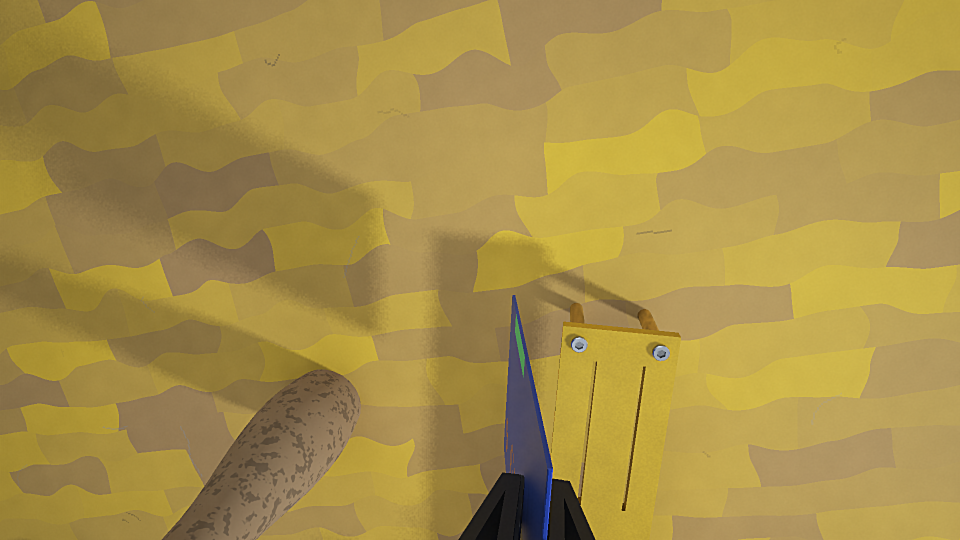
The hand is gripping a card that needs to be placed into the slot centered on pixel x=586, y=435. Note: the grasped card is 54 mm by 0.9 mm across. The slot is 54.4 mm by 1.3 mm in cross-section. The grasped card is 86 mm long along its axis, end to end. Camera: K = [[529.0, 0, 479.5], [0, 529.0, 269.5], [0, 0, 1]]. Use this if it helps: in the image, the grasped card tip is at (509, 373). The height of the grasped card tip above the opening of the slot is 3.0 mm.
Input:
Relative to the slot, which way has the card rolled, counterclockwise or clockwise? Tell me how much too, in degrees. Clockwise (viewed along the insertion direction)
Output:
Counterclockwise, 1°

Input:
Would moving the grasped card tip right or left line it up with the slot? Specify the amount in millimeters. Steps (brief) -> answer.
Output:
Tip at (509, 373), slot at (586, 435)
Gap along the axis ≈ 3.0 mm
Pushed straight in, it lands at (510, 369)
Its miss has a component of 79.9 px left
Scale that way ≈ 3.03 px/mm
Offset = 79.9 / 3.03 = 26.4 mm
Final answer: Right, 26.4 mm

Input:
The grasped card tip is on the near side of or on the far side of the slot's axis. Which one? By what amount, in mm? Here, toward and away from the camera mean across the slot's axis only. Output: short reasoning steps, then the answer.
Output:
Tip at (509, 373), slot at (586, 435)
Gap along the axis ≈ 3.0 mm
Pushed straight in, it lands at (510, 369)
Its miss has a component of 59.9 px to the near side
Scale that way ≈ 2.71 px/mm
Offset = 59.9 / 2.71 = 22.1 mm
Final answer: Near side, 22.1 mm

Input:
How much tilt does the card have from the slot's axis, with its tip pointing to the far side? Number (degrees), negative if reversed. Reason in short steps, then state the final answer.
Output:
Tip at (509, 373)
50 mm back along its center line: (521, 470)
If it were straight, that would be at (488, 466)
The difference has a component of 2.7 px to the far side
At about 3.69 px/mm, that's 2.7 / 3.69 = 0.7 mm
Its rear end leans asin(0.7 / 50) = 1° that way, so its tip points to the near side
Final answer: -1

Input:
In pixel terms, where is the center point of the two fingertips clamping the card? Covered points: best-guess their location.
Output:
(534, 498)

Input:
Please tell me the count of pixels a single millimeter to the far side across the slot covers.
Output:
2.6
